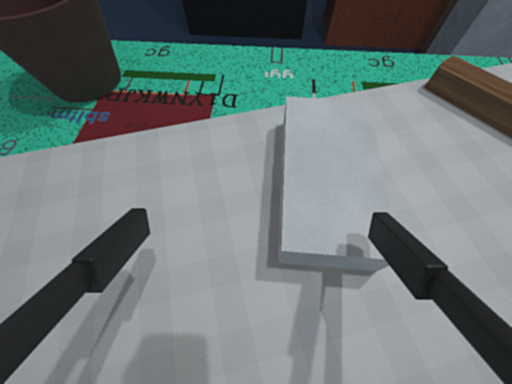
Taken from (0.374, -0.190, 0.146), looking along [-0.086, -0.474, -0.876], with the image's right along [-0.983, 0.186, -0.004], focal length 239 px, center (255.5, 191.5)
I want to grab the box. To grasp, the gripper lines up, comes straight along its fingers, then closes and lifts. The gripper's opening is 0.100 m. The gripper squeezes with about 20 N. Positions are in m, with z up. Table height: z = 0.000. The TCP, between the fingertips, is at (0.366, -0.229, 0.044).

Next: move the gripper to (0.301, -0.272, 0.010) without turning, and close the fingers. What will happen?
It's held firmly, and lifts cleanly.

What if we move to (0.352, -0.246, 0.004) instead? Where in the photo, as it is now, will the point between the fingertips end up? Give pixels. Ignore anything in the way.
(273, 218)

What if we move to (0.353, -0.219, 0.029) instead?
(287, 248)

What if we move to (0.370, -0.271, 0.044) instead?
(234, 152)

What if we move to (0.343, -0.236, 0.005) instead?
(292, 228)

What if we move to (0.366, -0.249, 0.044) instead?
(250, 186)

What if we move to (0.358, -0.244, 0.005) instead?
(266, 221)
